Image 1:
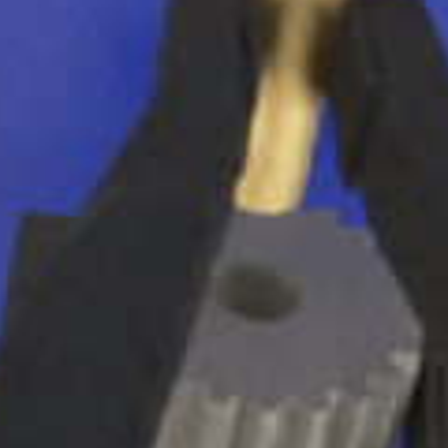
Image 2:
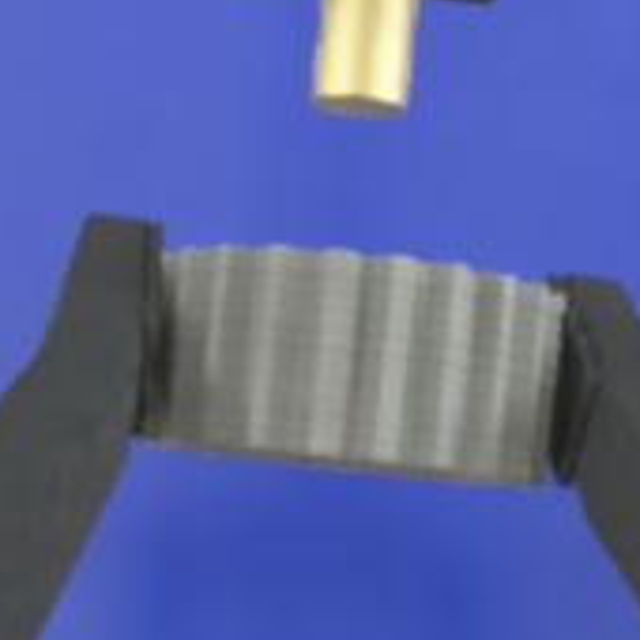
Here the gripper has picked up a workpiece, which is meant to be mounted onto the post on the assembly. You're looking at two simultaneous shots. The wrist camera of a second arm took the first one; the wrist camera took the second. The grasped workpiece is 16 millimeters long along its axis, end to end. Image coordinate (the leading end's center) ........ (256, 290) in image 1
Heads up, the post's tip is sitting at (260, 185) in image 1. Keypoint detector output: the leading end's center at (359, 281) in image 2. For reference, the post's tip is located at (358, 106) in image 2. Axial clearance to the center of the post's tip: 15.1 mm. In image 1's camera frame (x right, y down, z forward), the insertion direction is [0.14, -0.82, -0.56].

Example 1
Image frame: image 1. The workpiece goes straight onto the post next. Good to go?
Not yet. Move the workpiece 2 mm left and 3 mm closer to the camera. Then push it straight on.
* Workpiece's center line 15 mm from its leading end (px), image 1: (235, 396)
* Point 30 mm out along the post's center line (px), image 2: (320, 443)
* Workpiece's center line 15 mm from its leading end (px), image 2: (342, 449)
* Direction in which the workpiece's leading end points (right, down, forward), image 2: [0.11, -0.99, 0.08]
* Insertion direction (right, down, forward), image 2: [0.11, -0.99, 0.08]
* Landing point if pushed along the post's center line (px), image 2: (378, 115)
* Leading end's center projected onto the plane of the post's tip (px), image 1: (281, 172)
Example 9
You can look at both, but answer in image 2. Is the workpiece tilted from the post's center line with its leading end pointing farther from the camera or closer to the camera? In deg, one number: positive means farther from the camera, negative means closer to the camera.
-0.3
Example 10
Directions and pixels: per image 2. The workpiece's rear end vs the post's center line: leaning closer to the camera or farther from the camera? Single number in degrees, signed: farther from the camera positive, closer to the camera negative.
0.3
